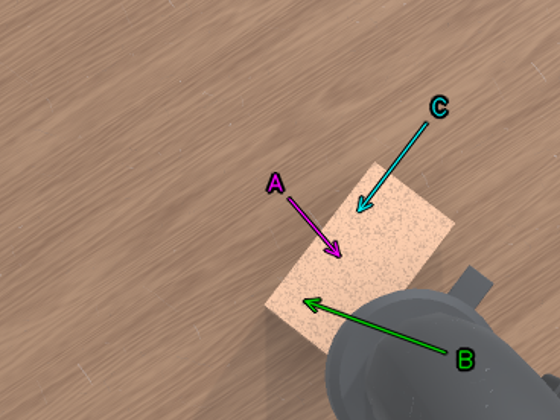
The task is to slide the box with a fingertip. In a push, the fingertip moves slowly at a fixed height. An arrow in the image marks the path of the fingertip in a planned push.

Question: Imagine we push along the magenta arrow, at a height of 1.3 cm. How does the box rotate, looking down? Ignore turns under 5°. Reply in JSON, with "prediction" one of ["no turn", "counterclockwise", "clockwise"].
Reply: {"prediction": "no turn"}
